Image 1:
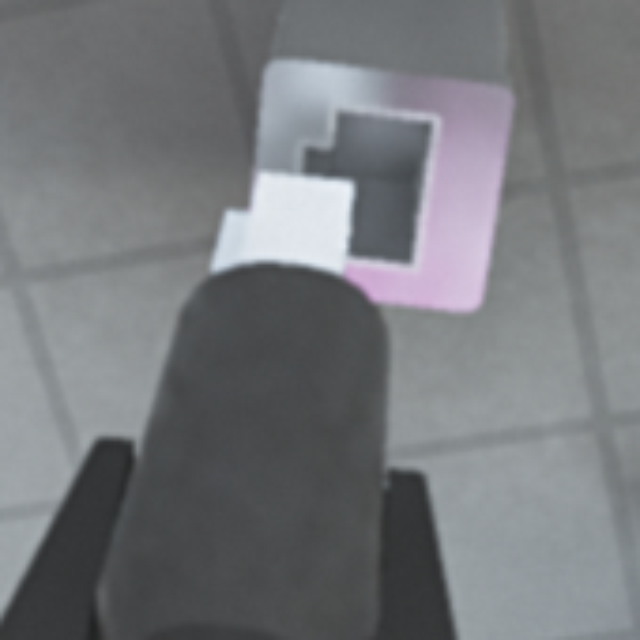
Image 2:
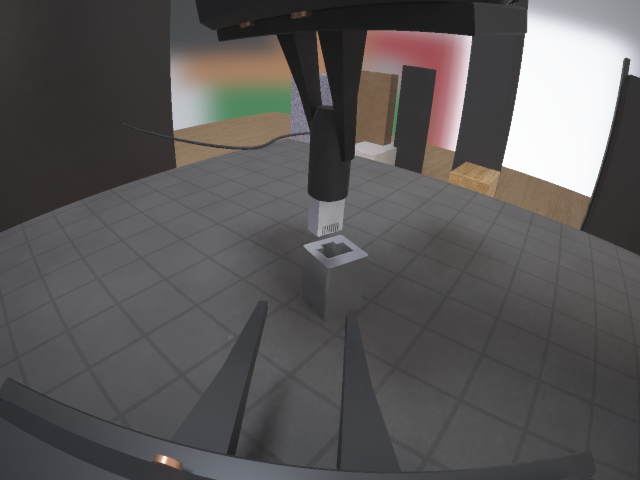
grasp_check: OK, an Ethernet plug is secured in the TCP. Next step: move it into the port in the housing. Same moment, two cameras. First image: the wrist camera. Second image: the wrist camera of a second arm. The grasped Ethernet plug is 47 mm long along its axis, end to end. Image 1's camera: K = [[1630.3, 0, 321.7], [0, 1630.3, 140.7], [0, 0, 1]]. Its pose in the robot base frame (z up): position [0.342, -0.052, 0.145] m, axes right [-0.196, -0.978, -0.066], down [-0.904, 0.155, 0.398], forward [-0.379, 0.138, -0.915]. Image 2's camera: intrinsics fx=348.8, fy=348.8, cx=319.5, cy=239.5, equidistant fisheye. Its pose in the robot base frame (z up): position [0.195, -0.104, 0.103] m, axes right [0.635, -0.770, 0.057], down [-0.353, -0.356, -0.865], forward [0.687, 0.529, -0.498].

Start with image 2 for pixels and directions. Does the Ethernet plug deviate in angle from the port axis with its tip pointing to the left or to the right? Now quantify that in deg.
0°

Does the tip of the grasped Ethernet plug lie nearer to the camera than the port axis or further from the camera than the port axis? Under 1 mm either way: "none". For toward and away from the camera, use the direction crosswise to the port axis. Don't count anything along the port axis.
further

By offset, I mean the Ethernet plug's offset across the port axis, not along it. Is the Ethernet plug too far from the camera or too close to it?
Too far from the camera, by 2.7 mm.

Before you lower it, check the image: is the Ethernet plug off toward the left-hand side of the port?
Yes

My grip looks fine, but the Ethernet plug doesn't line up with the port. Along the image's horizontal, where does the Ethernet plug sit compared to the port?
To the left of it.

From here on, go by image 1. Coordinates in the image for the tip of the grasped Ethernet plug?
(300, 248)

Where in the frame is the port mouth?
(375, 189)

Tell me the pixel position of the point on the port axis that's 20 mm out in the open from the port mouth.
(364, 319)

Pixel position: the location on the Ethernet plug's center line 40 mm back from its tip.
(238, 610)

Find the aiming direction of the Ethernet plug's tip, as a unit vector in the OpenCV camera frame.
[0.07, -0.40, 0.91]

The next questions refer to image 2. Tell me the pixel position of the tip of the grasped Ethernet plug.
(325, 230)

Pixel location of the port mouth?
(335, 250)

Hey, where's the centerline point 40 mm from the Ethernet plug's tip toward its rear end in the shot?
(332, 127)

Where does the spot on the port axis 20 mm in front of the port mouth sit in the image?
(339, 203)

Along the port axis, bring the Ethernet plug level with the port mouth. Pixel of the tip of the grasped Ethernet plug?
(323, 245)

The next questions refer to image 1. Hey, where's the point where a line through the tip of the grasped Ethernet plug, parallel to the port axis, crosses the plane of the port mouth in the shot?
(307, 206)
